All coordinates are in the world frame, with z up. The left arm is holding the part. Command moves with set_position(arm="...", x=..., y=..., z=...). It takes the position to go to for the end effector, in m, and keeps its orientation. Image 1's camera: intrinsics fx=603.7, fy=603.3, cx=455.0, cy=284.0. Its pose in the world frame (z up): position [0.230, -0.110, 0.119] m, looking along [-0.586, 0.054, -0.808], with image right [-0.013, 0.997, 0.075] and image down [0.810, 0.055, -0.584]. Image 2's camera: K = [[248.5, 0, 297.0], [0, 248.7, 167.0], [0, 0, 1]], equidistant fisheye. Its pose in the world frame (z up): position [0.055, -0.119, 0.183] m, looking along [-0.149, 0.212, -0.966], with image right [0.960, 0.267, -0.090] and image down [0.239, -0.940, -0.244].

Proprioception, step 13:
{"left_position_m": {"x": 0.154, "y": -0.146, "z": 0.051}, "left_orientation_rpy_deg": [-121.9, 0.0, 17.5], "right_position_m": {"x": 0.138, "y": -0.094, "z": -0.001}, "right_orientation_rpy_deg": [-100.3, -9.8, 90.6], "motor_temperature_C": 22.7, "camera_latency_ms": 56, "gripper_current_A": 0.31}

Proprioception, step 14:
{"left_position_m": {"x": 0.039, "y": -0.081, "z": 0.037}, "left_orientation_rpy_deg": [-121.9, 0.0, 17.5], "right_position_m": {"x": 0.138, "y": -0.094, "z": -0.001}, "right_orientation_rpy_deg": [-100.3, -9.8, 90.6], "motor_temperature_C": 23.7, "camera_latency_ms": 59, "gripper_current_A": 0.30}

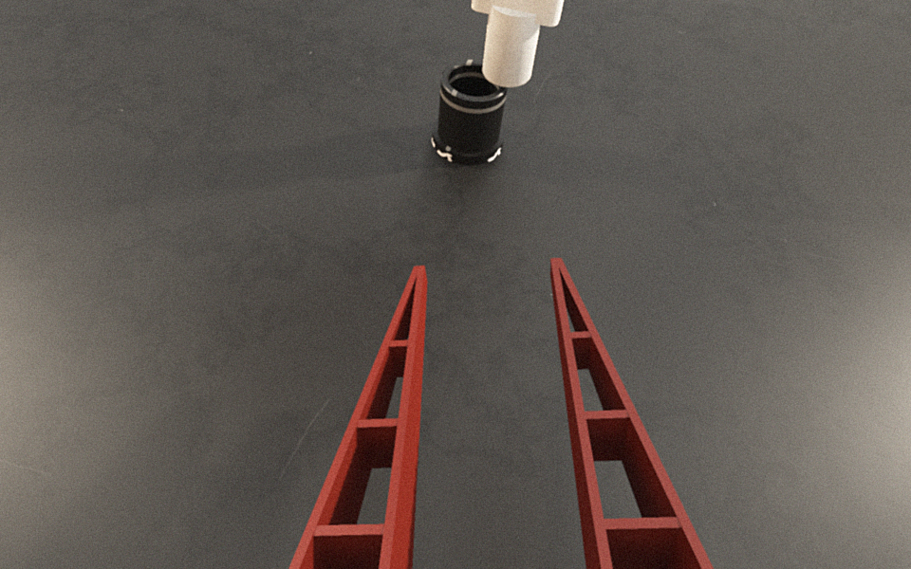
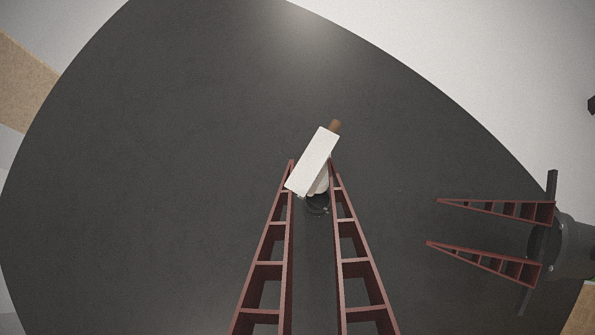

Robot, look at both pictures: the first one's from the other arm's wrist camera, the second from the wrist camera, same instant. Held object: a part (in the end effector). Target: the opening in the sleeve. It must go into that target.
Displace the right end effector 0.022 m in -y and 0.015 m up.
set_position(arm="right", x=0.138, y=-0.116, z=0.014)

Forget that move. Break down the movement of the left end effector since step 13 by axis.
{"x": -0.115, "y": 0.065, "z": -0.014}

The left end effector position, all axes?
{"x": 0.039, "y": -0.081, "z": 0.037}

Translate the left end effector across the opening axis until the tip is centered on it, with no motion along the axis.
set_position(arm="left", x=0.042, y=-0.092, z=0.037)
